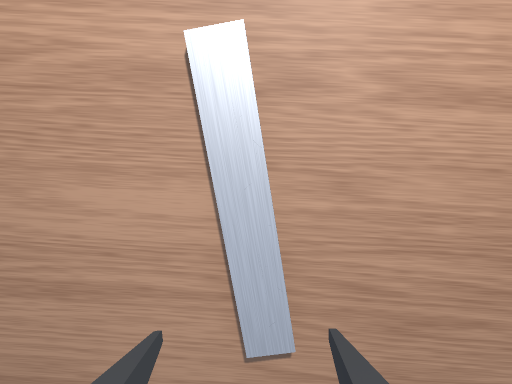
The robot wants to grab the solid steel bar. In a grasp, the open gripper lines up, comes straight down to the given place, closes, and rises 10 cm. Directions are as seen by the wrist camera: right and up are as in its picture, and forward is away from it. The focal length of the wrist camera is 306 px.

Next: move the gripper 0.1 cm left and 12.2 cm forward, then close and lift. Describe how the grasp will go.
It swings in the fingers, since they grip too far from its center of mass.
